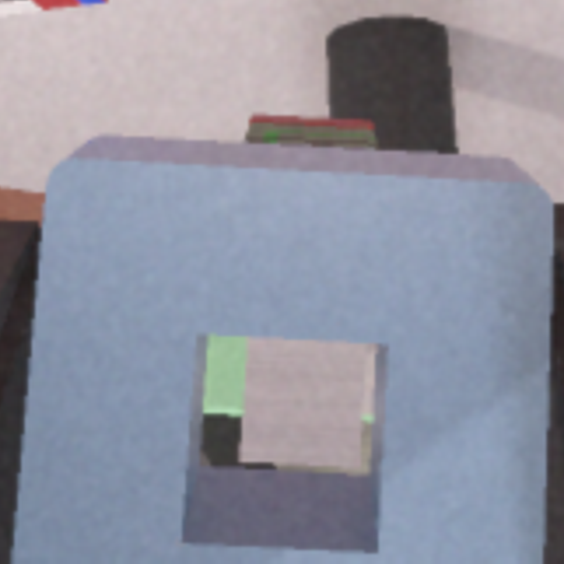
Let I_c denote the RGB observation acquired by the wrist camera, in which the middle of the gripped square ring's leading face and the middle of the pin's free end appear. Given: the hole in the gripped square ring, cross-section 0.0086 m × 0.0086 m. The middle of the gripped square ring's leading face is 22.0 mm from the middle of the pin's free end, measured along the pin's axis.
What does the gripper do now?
Shift the gripped square ring 0.6 mm to the right and 7.3 mm toward the bottom of the picture. Then push it straight on.
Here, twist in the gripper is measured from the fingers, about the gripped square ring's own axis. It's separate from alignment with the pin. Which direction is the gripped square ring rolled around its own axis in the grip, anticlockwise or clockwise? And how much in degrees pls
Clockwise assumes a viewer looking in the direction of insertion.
0 degrees
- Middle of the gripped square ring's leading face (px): x=289, y=379
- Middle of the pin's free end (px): x=303, y=400
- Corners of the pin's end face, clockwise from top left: x=248, y=334, x=366, y=340, x=359, y=467, x=239, y=461
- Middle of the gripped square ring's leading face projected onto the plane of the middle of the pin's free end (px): x=295, y=284
